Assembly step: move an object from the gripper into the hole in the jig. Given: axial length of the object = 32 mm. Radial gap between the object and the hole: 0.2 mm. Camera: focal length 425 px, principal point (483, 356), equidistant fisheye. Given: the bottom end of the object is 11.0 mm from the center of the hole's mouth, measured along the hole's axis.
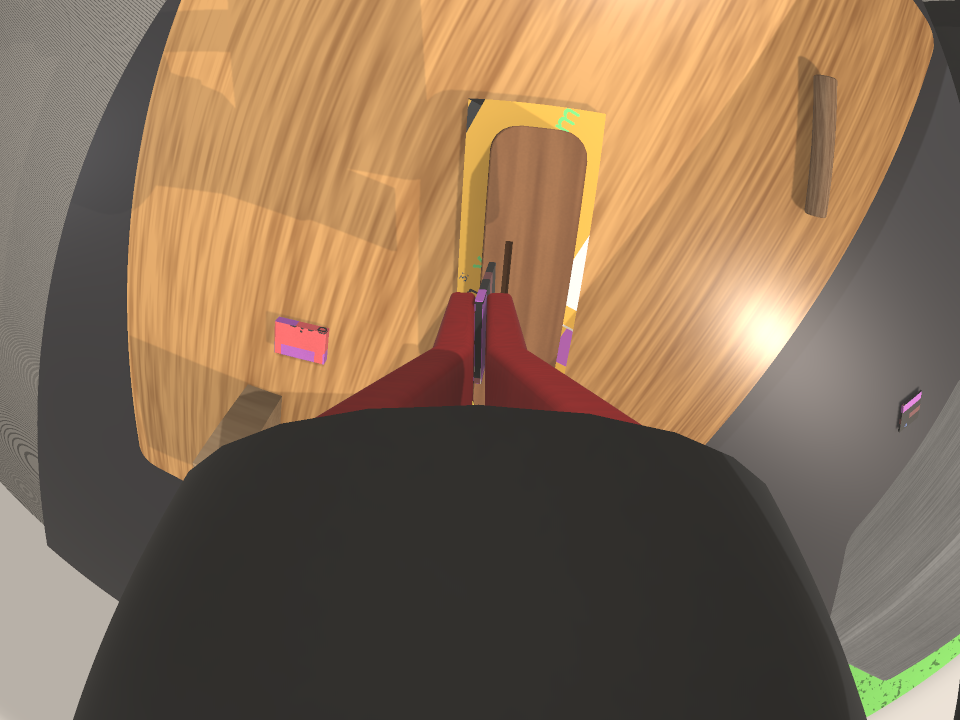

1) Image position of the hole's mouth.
(505, 275)
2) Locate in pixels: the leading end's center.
(491, 297)
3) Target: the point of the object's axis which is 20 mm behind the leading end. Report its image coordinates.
(483, 324)
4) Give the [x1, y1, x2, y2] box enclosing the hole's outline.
[499, 240, 513, 308]
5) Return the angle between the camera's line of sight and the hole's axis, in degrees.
20
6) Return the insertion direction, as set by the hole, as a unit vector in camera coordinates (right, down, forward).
[0.00, -0.51, 0.86]
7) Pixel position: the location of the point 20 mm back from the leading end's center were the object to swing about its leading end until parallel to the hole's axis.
(492, 325)
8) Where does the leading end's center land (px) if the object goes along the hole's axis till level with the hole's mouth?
(490, 285)
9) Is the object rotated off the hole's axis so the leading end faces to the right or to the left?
Right
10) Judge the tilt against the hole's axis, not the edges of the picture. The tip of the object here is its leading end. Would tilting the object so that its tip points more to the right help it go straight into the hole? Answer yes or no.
no
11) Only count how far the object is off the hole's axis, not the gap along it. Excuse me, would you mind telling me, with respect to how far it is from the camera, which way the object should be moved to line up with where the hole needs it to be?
Nearer the camera
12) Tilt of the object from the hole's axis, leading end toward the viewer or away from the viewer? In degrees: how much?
1° away
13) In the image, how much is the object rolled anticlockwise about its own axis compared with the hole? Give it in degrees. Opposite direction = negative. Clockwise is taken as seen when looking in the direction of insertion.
3
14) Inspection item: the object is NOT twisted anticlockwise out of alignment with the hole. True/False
False
